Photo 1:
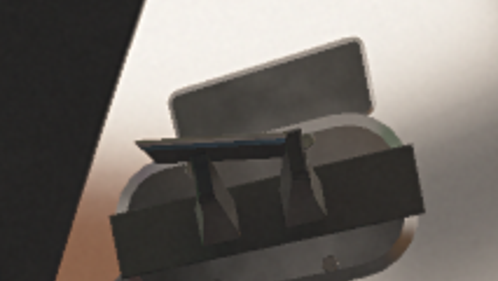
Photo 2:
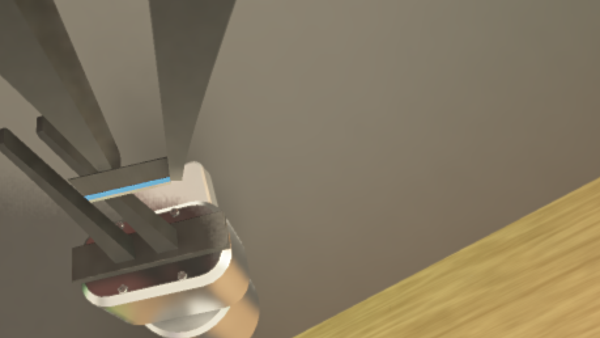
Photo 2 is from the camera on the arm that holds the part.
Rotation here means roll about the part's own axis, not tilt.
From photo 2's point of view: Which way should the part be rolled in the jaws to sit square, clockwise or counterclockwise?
Clockwise

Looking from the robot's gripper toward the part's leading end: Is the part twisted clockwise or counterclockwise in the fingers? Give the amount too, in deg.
Counterclockwise, 11°
